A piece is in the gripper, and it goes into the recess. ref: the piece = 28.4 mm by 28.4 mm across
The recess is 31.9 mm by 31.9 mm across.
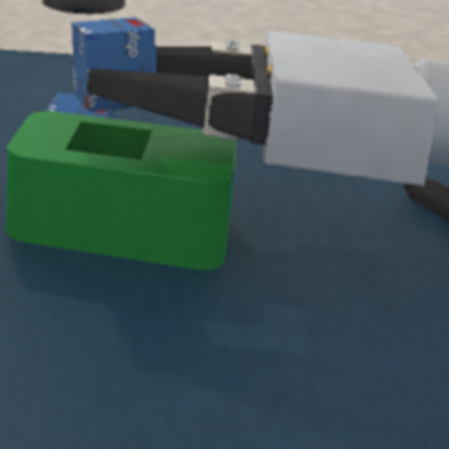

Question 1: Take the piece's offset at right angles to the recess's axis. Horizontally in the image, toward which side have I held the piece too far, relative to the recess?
The right.

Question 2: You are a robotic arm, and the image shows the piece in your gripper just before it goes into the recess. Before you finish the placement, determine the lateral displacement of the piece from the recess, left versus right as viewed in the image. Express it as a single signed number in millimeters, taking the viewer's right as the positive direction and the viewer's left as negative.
+1 mm

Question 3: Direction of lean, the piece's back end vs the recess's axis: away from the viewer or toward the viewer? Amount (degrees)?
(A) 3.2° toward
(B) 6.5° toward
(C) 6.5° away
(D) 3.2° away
C

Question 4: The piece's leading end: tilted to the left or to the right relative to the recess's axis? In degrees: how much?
5.1° right

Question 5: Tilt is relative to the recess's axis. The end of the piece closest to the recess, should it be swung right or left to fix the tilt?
It should be swung left.

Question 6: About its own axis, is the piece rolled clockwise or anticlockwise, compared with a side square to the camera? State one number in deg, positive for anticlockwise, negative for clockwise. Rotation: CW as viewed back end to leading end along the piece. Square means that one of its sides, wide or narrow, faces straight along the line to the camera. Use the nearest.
+13.6

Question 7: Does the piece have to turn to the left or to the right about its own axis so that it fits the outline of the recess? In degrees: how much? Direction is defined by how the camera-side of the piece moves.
24.2° left

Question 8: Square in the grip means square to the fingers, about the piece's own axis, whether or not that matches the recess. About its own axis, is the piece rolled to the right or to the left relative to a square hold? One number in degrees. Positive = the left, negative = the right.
-20.5

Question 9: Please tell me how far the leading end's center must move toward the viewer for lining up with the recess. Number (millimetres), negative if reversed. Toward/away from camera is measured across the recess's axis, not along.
-1

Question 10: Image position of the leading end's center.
(114, 100)

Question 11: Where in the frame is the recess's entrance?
(109, 139)

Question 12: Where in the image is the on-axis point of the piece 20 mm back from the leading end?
(113, 53)

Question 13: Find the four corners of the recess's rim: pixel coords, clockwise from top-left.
(80, 121), (152, 130), (141, 160), (64, 149)

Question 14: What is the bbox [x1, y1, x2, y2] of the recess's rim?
[64, 121, 152, 160]

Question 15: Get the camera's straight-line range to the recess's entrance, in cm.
43.0 cm

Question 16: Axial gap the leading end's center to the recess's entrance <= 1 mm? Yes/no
No

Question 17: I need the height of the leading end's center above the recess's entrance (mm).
18

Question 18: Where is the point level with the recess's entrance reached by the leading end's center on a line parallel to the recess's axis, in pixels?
(112, 140)

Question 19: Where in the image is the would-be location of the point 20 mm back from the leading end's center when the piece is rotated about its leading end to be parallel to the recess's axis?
(117, 55)
